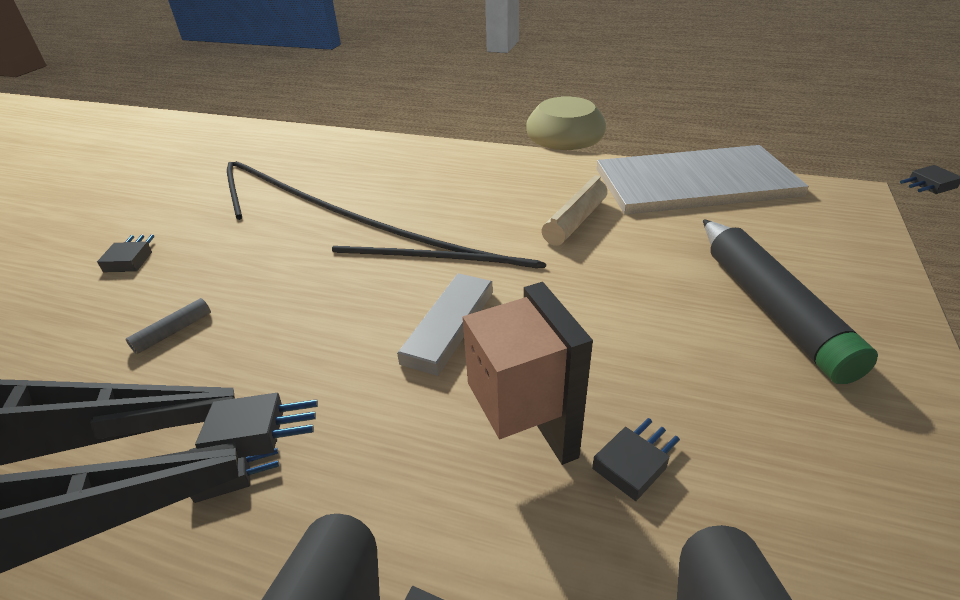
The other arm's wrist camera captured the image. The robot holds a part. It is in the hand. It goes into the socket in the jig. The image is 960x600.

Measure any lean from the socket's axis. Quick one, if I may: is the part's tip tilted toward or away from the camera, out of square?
Toward
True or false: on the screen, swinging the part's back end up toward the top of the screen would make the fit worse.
True
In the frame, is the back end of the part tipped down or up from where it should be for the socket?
up
